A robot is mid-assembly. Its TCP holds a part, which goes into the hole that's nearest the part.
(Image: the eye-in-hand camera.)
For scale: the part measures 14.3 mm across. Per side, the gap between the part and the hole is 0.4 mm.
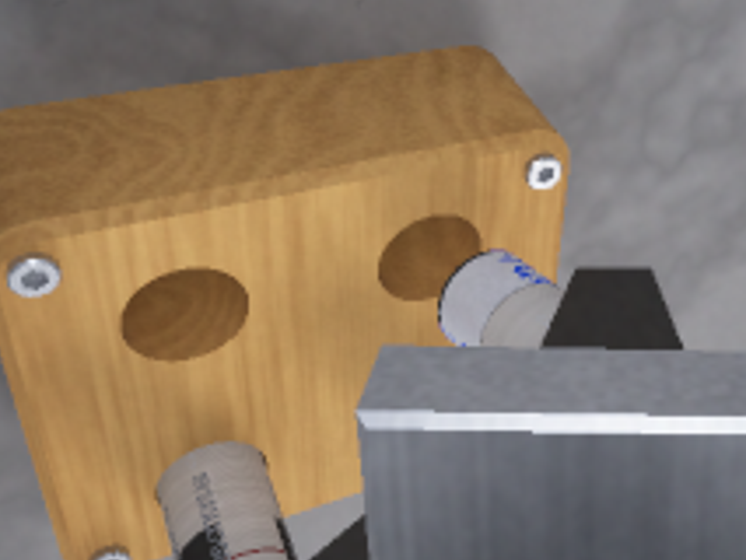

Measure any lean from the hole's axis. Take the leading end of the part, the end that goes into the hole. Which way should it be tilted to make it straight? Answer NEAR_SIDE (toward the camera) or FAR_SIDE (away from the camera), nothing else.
NEAR_SIDE
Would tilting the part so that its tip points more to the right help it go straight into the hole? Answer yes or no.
yes
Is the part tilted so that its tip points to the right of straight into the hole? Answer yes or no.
no
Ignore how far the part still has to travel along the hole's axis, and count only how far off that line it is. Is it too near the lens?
No
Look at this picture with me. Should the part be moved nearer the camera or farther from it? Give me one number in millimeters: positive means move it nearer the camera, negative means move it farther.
+3.6 mm
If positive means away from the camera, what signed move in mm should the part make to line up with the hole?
-3.6 mm
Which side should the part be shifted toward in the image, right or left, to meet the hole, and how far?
Left, 3.3 mm
